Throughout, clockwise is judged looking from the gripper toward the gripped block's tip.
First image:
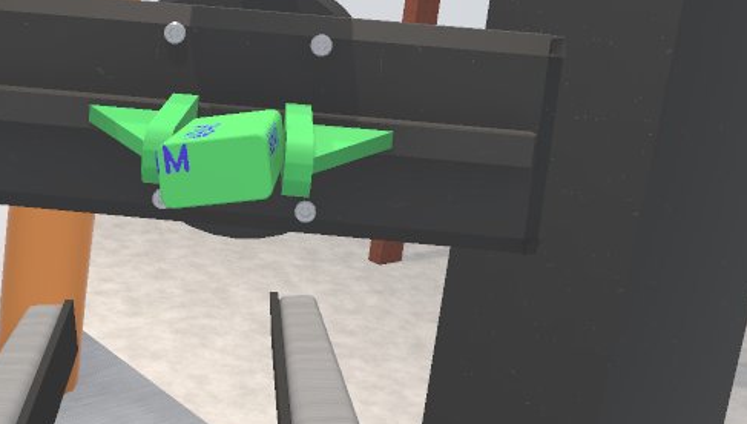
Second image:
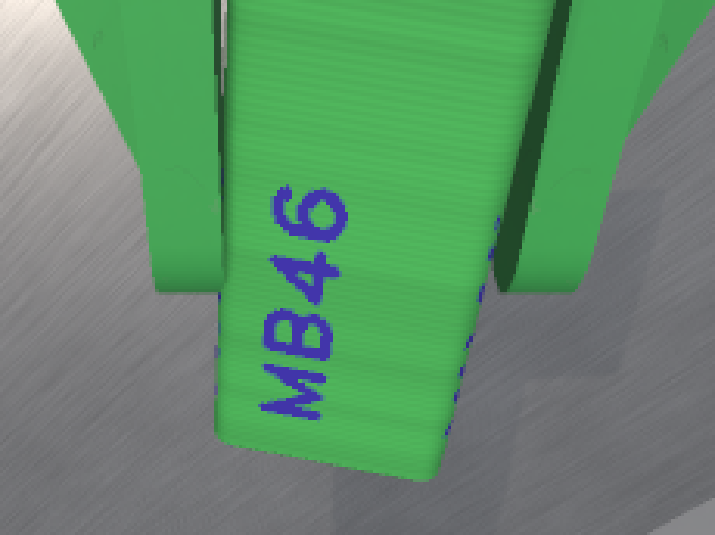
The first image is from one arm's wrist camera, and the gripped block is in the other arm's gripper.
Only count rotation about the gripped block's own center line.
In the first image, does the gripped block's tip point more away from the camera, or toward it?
Toward

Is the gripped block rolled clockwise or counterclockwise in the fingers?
Clockwise
